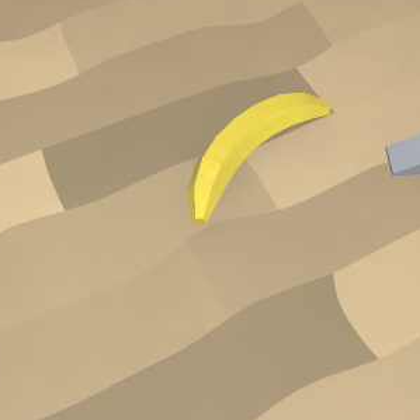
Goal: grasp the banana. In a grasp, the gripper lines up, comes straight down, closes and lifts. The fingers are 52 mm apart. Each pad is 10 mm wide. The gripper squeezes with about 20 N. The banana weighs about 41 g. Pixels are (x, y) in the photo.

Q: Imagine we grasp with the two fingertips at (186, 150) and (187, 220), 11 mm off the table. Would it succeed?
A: No.
